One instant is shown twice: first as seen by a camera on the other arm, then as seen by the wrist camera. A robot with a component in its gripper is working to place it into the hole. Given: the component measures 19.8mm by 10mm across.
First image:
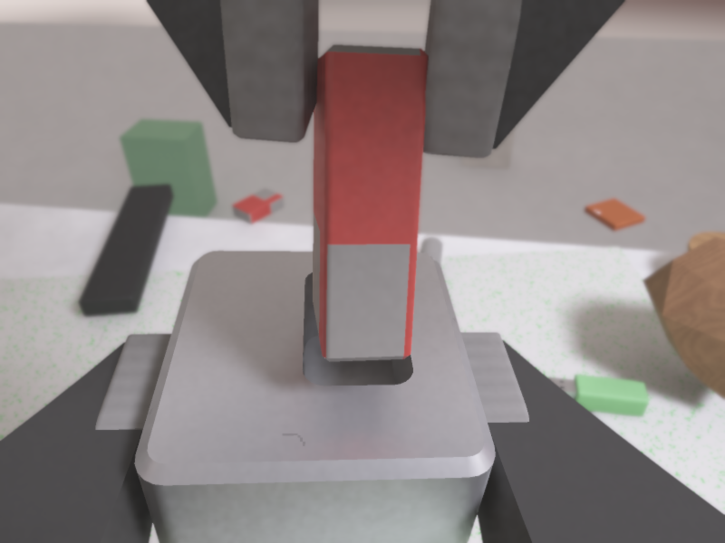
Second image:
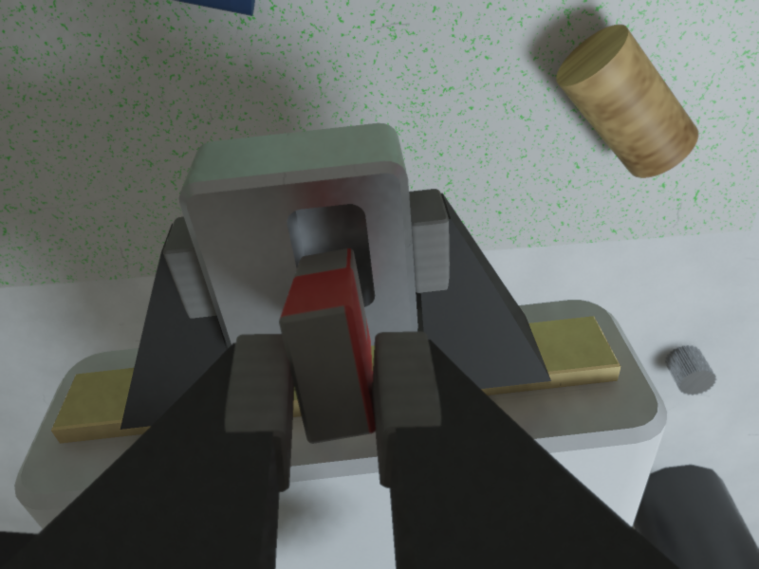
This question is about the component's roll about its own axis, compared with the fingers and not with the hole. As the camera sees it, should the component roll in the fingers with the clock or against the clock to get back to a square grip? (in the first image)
with the clock
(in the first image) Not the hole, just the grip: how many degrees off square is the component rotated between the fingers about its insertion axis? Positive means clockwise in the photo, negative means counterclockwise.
-11°
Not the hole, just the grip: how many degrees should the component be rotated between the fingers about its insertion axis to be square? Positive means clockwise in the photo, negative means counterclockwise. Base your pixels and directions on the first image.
11°
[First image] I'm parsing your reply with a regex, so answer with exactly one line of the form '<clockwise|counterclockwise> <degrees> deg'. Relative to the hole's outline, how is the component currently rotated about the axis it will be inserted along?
counterclockwise 4 deg
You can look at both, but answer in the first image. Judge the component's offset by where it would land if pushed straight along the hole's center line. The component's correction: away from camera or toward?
Away from the camera.
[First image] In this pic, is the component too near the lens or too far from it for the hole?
Too near
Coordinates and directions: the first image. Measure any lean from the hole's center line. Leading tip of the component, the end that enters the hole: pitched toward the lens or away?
Toward the lens
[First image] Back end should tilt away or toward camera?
toward
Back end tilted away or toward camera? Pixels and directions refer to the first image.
away
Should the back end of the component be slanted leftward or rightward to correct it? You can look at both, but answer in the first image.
It should be slanted rightward.
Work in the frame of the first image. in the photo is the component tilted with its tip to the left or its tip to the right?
right
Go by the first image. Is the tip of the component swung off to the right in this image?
Yes.
